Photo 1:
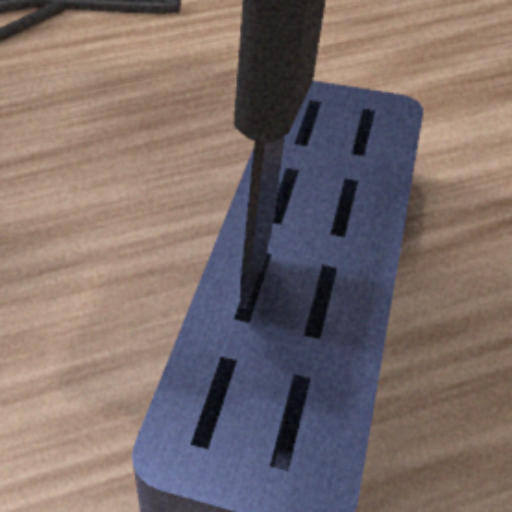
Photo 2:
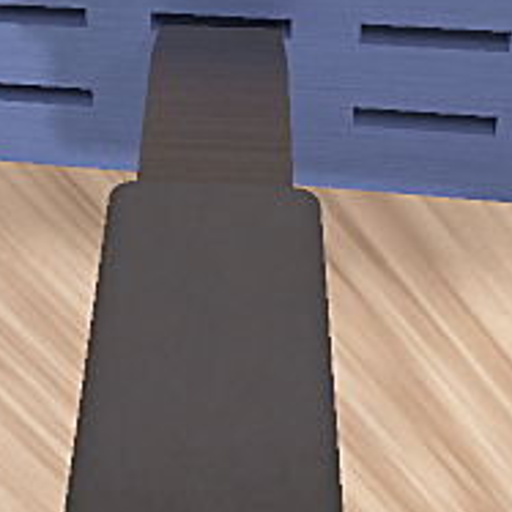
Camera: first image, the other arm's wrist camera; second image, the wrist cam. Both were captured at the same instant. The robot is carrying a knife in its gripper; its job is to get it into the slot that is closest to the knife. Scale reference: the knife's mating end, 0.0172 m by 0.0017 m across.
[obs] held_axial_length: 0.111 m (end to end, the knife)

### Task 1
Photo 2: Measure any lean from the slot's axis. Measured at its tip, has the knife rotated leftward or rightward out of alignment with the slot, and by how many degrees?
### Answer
Leftward, 6°

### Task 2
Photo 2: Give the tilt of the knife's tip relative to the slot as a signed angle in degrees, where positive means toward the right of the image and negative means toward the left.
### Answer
-6°
